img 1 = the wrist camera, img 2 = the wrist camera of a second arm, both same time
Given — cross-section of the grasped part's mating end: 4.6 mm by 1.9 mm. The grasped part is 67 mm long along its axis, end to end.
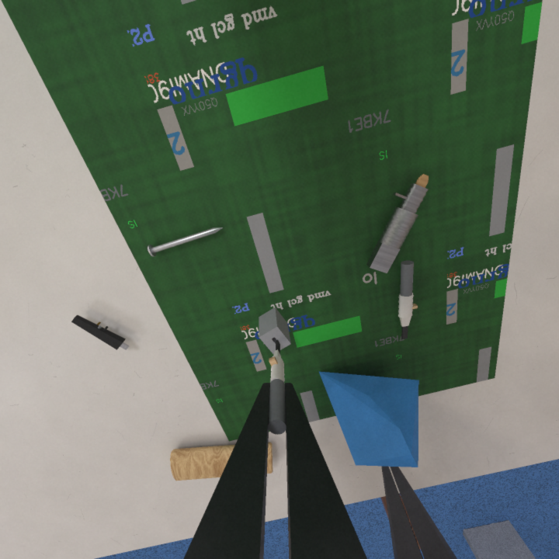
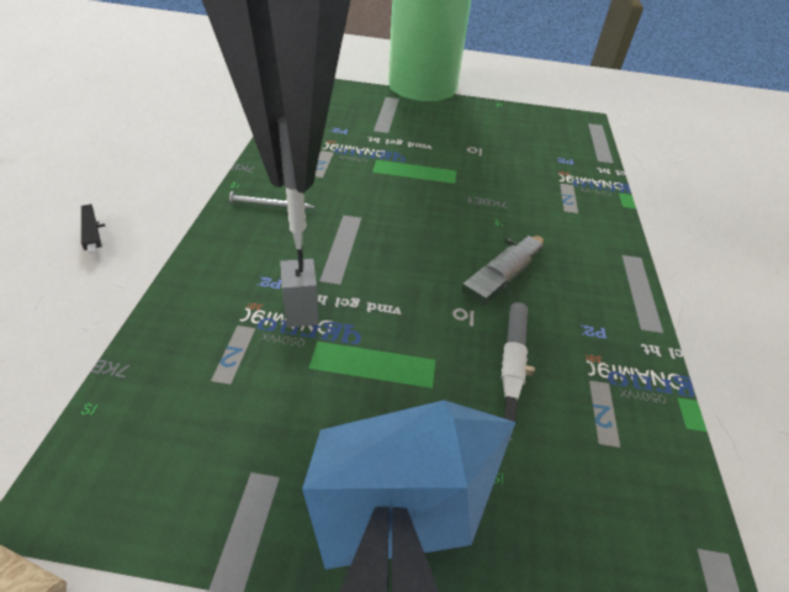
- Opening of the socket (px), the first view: (275, 340)
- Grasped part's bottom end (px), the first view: (278, 342)
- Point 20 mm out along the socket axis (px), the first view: (276, 360)
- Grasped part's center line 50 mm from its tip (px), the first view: (277, 397)
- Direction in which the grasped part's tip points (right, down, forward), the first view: [0.00, -0.31, 0.95]
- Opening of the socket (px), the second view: (298, 272)
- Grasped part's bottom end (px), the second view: (301, 269)
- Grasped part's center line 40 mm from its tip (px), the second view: (294, 187)
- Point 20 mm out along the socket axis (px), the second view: (295, 237)
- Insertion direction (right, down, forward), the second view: [-0.07, 0.70, 0.71]
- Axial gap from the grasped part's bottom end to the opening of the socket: 2.4 mm
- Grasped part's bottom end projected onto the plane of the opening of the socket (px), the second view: (301, 273)
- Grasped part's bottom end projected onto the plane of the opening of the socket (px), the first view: (277, 340)

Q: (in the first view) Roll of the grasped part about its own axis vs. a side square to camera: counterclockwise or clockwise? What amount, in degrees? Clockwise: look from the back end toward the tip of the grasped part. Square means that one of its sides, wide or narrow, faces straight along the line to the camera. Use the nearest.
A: Can't tell exactly from this view: probably between 1° clockwise and 42° counterclockwise. I'd look again from closer, or from another side.

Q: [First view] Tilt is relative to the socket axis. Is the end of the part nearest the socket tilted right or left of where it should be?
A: right

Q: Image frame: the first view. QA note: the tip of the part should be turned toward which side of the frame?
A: Left

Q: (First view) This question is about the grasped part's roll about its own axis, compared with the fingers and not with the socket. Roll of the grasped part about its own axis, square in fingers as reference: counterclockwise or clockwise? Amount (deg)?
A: Can't tell exactly from this view: probably between 1° counterclockwise and 38° counterclockwise. I'd look again from closer, or from another side.

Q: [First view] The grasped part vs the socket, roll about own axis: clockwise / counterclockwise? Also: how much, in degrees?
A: Can't tell exactly from this view: somewhere between 17° clockwise and 20° counterclockwise. A closer look or another angle would help.

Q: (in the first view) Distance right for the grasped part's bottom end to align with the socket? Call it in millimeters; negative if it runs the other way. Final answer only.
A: -1.8

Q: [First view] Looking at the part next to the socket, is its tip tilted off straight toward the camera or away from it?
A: Its tip is tilted off away from the camera.

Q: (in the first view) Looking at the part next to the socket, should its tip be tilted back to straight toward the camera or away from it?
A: Its tip should be tilted back toward the camera.
